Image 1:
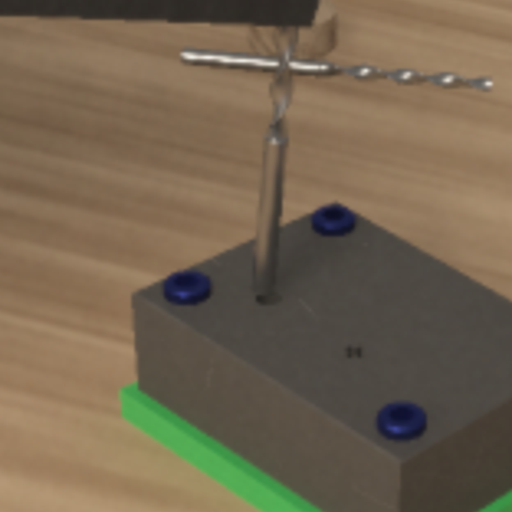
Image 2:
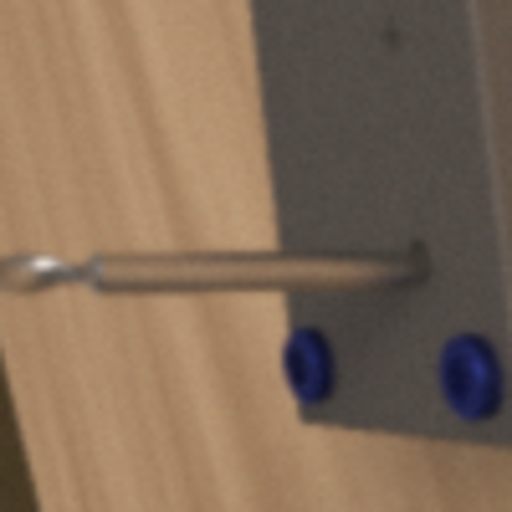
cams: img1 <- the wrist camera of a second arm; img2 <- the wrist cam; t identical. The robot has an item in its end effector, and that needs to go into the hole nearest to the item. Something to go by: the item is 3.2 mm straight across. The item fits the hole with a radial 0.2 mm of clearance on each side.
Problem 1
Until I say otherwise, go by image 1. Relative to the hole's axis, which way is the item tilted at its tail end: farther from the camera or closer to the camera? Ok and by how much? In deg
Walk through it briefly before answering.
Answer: Leading end at (262, 290)
30 mm back along its center line: (278, 114)
If it were straight, that would be at (257, 108)
The difference has a component of 5.0 px closer to the camera
At about 3.57 px/mm, that's 5.0 / 3.57 = 1.4 mm
Its tail end leans asin(1.4 / 30) = 3° that way, so its leading end points farther from the camera
Answer: 3° closer
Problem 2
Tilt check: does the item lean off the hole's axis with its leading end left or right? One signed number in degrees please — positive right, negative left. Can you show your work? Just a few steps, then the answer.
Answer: Leading end at (262, 290)
30 mm back along its center line: (278, 114)
If it were straight, that would be at (257, 108)
The difference has a component of 21.6 px right
At about 7.62 px/mm, that's 21.6 / 7.62 = 2.8 mm
Its tail end leans asin(2.8 / 30) = 5° that way, so its leading end points left
Answer: -5
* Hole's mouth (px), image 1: (268, 298)
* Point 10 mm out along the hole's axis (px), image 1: (266, 240)
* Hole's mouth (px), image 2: (420, 262)
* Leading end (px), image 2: (408, 270)
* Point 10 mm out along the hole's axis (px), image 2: (307, 275)
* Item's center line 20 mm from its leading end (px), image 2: (172, 272)
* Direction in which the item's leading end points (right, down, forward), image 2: [0.97, 0.02, 0.23]
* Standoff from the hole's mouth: 1.4 mm
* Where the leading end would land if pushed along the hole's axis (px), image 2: (424, 268)
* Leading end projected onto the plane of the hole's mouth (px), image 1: (263, 299)
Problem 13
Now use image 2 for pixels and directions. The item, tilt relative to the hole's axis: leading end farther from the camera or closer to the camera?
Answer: Closer
